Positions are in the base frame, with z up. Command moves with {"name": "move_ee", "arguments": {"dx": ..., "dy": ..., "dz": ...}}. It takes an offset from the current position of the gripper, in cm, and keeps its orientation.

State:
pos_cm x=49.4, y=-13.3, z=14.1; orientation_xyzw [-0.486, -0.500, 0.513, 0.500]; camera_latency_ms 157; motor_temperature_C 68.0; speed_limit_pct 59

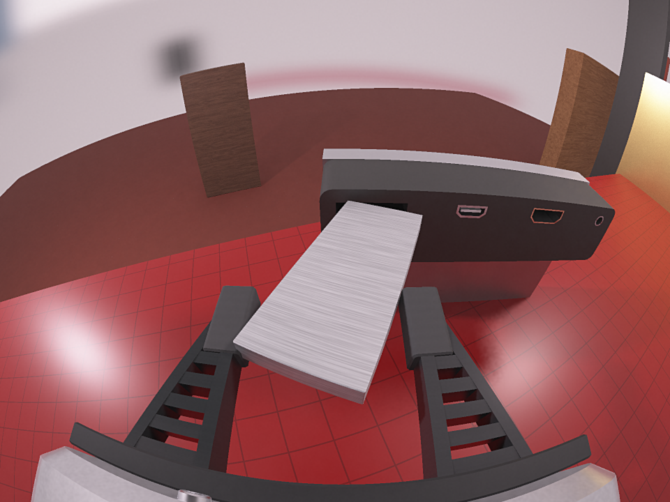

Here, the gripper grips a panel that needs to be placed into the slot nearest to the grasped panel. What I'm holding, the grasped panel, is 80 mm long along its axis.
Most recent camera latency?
157 ms
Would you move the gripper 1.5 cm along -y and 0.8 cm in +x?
{"name": "move_ee", "arguments": {"dx": 0.8, "dy": -1.5, "dz": 0.0}}
